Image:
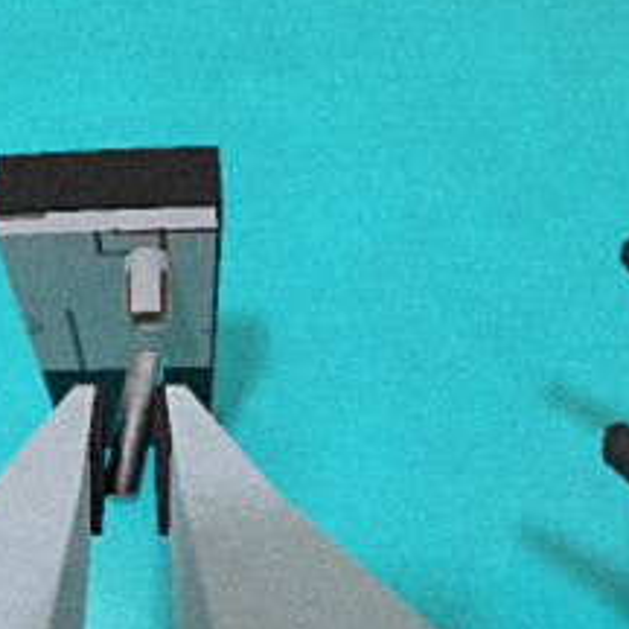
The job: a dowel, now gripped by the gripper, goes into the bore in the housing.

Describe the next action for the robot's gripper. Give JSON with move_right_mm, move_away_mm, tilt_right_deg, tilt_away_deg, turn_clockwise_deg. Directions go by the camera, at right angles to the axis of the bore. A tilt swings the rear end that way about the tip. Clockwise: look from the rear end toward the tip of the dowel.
{"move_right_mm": 0.0, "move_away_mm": 2.3, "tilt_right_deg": 11, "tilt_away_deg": 1, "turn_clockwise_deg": 0}
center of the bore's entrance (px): [147, 321]
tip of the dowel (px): [148, 355]
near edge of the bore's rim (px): [147, 313]
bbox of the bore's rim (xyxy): [130, 313, 165, 330]
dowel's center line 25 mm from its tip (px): [123, 478]
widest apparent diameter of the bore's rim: 34 px
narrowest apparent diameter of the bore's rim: 17 px
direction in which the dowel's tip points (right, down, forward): [0.18, -0.89, 0.42]
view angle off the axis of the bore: 61°
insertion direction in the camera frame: [0.00, -0.91, 0.41]
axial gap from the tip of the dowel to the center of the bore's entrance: 9 mm
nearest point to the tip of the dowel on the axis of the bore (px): [148, 360]
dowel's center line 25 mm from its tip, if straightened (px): [149, 481]
